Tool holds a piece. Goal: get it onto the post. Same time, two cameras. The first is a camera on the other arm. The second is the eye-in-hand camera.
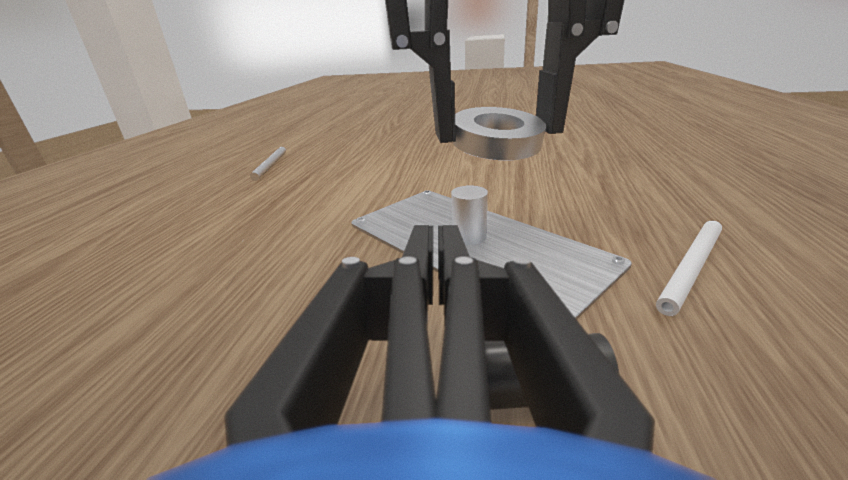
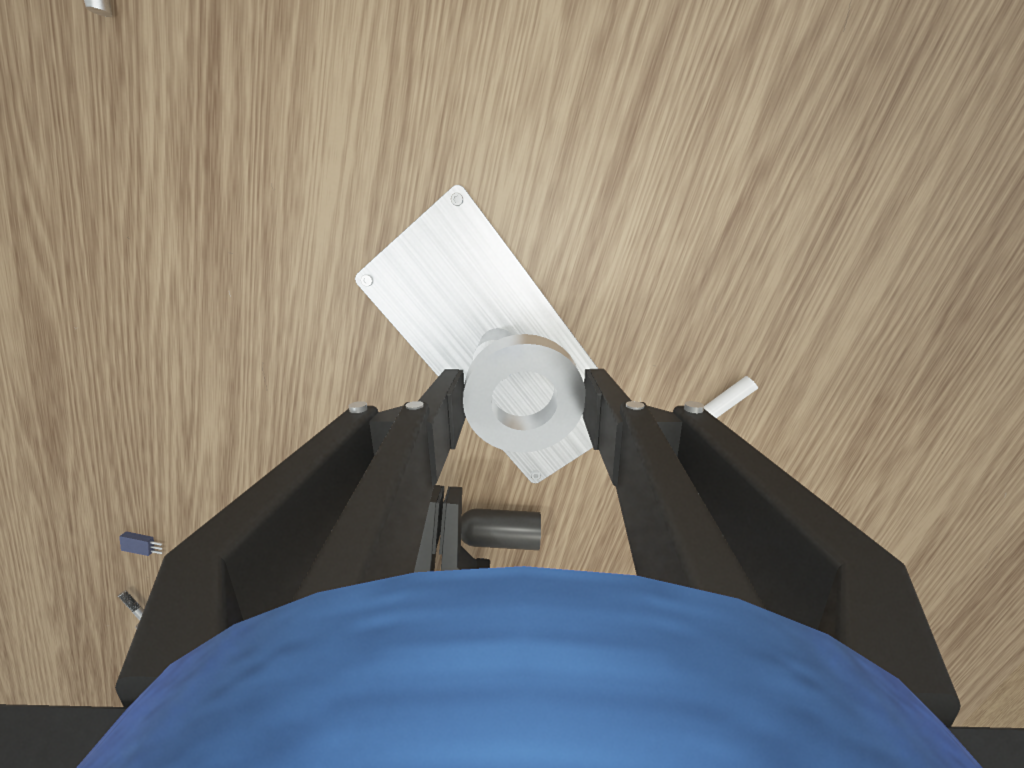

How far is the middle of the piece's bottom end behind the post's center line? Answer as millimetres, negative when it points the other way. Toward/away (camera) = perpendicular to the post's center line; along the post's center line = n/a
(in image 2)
2

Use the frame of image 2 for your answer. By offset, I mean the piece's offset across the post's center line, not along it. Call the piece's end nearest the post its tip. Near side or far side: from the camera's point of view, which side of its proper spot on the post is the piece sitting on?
Far side

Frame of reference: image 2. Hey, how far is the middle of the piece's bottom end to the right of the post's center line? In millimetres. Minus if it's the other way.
13

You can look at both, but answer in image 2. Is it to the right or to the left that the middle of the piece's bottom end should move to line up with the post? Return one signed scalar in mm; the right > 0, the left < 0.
-13

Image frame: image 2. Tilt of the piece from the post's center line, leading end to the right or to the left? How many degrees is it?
5° left

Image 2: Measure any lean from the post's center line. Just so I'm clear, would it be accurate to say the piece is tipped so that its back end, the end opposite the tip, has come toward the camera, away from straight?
No
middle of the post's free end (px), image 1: (469, 192)
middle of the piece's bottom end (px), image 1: (495, 142)
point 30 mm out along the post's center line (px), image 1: (469, 135)
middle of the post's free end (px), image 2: (494, 361)
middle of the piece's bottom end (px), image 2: (522, 388)
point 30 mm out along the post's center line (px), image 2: (488, 383)
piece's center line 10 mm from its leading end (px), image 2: (524, 401)
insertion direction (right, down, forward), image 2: [0.03, -0.33, 0.94]
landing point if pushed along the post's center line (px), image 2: (522, 368)
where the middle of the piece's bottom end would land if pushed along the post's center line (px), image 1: (494, 192)

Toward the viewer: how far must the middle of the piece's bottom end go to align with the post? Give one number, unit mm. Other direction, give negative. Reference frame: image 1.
0
